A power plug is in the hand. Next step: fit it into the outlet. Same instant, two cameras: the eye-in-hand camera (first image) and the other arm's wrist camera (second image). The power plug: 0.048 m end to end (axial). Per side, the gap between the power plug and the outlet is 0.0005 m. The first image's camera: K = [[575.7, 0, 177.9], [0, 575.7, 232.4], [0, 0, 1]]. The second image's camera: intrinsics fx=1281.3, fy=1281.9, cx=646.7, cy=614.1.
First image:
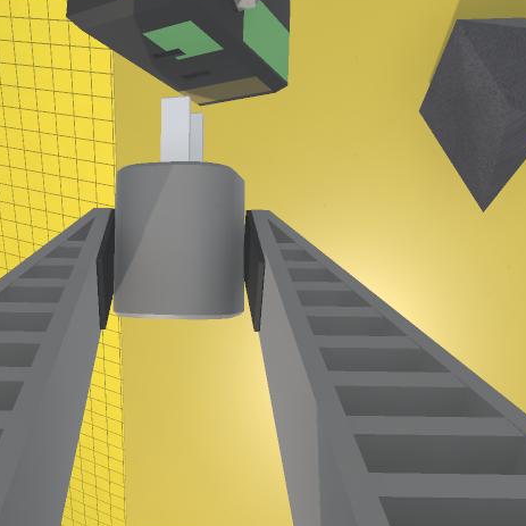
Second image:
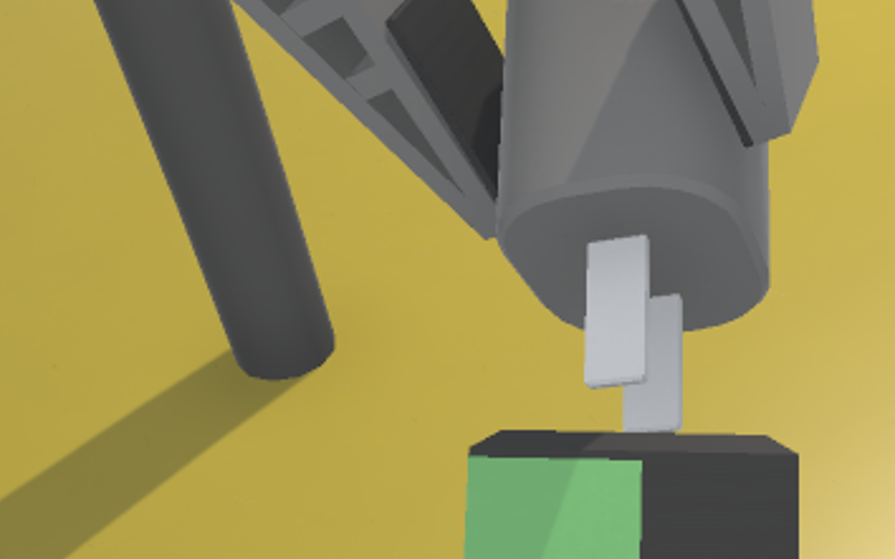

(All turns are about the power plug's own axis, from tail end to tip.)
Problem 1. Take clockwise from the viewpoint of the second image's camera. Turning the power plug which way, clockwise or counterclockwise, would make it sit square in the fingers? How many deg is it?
Counterclockwise, 15.3°
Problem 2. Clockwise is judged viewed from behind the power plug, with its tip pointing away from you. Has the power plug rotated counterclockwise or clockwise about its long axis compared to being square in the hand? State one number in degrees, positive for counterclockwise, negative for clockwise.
15.3
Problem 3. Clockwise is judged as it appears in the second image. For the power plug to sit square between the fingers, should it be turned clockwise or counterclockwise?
Counterclockwise
